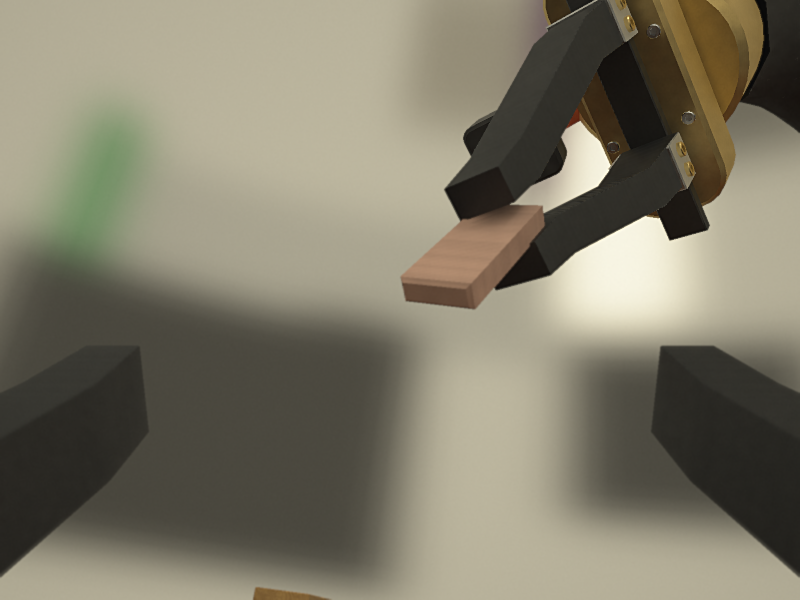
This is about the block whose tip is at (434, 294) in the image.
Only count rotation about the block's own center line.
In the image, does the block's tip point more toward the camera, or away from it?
toward
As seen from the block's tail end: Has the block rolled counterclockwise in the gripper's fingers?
yes
